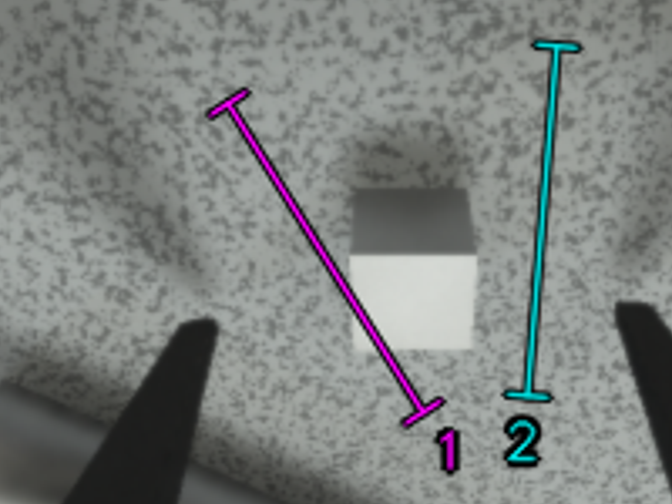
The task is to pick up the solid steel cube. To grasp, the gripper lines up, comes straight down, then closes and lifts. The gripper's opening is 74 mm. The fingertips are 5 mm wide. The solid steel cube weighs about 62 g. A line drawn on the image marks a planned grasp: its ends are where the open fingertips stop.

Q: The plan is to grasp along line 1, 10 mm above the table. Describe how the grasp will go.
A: A finger catches its edge, and pushes it aside.
